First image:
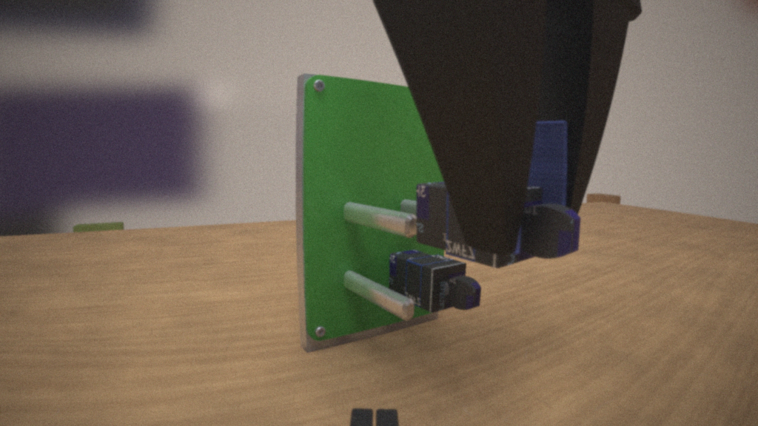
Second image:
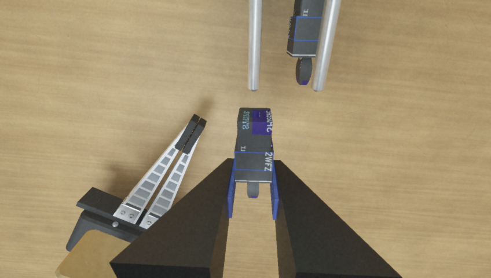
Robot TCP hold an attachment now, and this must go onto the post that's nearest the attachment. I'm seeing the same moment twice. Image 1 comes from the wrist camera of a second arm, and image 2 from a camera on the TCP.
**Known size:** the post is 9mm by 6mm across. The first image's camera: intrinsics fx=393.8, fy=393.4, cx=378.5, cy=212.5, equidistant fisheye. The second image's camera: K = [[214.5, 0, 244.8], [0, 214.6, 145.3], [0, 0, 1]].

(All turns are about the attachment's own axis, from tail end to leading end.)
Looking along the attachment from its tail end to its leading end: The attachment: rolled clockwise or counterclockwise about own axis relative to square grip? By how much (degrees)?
0 degrees

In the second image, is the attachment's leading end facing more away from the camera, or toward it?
toward
